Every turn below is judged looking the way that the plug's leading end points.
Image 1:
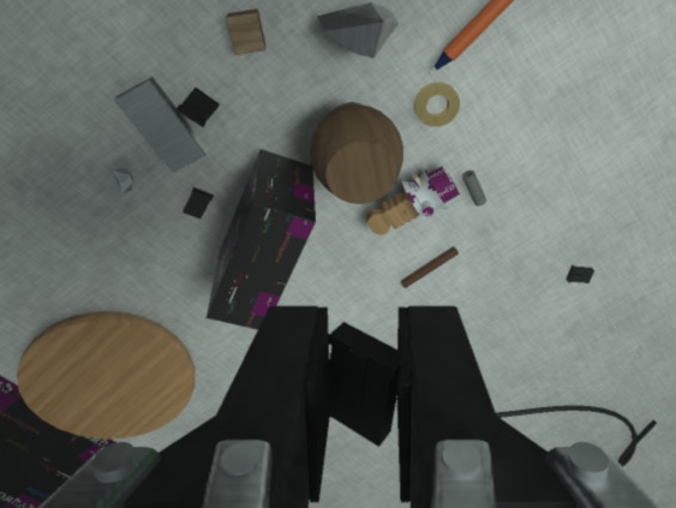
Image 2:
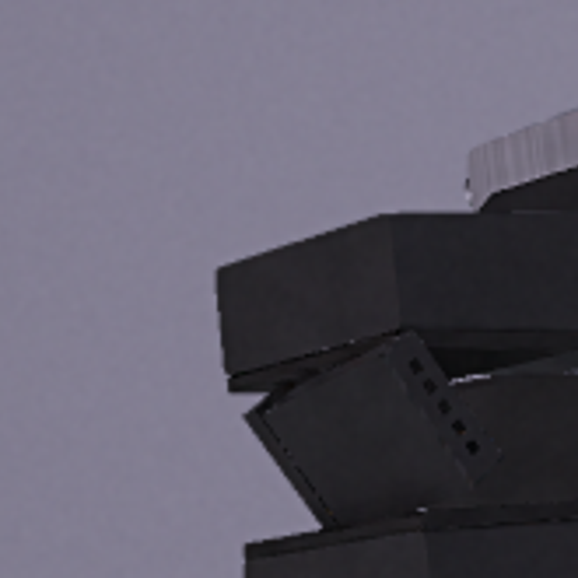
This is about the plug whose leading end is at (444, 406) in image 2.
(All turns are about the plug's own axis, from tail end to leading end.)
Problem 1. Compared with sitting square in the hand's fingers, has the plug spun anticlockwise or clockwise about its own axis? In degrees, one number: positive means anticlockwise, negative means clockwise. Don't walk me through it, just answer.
-32
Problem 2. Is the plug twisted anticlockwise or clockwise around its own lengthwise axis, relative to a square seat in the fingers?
clockwise
